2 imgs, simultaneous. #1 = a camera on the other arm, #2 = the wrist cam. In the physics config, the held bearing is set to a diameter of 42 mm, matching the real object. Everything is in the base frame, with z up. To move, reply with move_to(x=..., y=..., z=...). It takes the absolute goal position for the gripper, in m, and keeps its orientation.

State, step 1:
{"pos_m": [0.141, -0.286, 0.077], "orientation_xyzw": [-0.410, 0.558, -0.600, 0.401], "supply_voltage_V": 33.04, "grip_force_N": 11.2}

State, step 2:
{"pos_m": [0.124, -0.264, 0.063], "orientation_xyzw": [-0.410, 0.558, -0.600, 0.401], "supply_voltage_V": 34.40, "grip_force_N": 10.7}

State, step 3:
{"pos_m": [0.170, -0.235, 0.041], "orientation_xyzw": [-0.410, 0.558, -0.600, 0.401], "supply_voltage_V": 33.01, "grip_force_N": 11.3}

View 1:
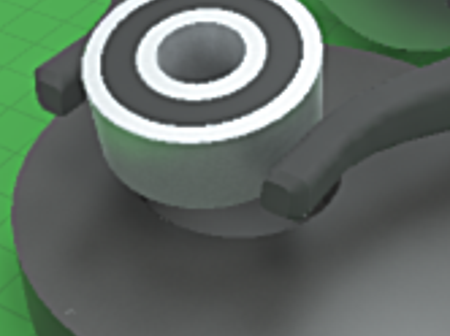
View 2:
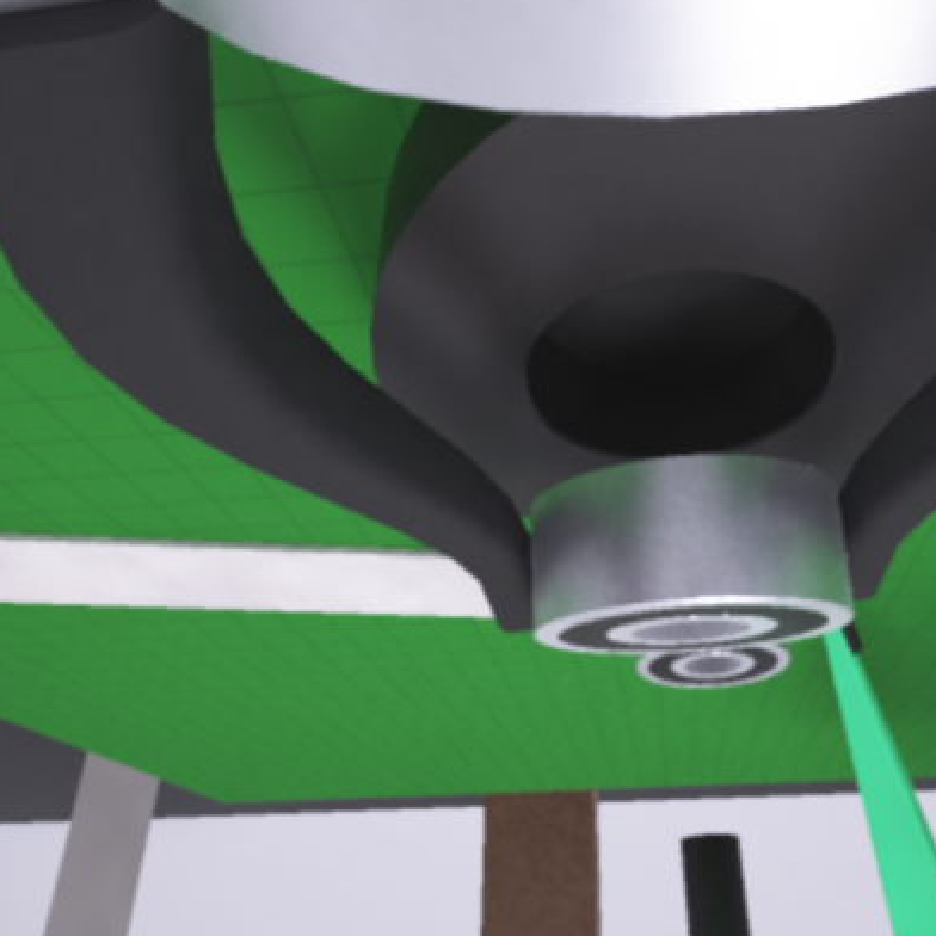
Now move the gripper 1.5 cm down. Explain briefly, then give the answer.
Now at [0.170, -0.235, 0.041]
Move by [0.000, 0.000, -0.015]
x: 0.170 + 0.000 = 0.170
y: -0.235 + 0.000 = -0.235
z: 0.041 - 0.015 = 0.026
Answer: move_to(x=0.170, y=-0.235, z=0.026)
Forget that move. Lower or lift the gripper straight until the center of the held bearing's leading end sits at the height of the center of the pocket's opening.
move_to(x=0.170, y=-0.235, z=0.025)
